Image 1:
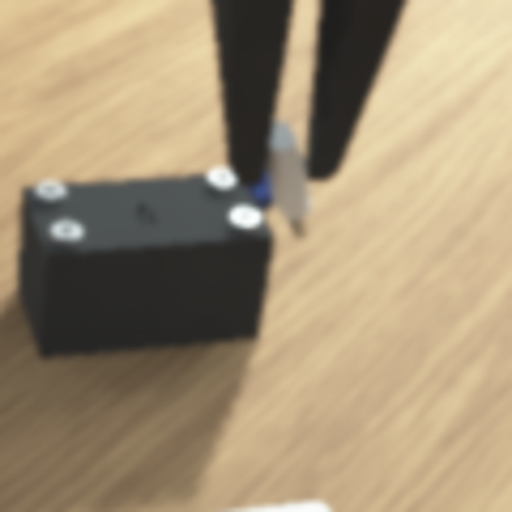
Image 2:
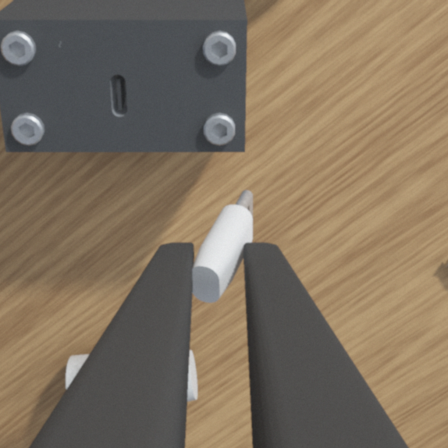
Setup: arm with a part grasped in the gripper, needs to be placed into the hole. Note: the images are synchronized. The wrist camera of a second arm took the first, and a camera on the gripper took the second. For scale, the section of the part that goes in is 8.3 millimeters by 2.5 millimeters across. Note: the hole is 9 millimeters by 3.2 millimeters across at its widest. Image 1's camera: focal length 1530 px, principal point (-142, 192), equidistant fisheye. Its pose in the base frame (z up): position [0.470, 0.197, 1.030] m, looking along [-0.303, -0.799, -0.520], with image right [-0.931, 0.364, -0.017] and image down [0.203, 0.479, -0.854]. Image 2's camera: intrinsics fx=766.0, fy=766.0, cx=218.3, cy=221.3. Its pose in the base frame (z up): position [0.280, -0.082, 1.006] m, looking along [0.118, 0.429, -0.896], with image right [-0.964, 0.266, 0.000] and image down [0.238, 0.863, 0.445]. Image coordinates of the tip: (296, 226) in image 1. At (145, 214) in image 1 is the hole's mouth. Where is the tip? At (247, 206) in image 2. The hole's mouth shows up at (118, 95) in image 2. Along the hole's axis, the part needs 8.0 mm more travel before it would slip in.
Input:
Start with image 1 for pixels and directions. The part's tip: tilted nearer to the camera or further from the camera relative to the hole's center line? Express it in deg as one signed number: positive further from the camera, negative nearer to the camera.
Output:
16
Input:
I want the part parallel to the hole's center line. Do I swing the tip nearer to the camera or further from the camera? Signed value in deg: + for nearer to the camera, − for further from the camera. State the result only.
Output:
16
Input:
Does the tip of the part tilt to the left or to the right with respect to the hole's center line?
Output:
Right
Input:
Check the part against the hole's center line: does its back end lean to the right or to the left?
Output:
Left
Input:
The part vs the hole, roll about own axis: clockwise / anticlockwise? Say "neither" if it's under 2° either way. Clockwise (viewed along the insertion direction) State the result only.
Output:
neither
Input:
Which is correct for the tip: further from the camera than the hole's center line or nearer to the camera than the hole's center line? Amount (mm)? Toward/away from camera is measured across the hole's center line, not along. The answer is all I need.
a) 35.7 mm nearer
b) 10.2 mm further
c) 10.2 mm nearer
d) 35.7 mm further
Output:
c
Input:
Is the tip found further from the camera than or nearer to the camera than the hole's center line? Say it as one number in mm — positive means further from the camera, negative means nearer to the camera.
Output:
-10.2
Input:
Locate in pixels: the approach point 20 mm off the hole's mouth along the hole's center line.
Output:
(152, 135)
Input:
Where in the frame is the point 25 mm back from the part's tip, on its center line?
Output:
(280, 141)
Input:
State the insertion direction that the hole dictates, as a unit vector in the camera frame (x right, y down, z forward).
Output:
[0.02, 0.85, 0.52]
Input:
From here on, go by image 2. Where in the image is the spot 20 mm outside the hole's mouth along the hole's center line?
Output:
(106, 128)
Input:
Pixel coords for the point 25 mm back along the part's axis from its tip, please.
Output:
(208, 279)
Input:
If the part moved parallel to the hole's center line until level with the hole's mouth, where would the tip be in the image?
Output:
(246, 190)
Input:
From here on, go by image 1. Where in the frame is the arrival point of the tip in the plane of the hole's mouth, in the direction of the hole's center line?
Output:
(291, 258)
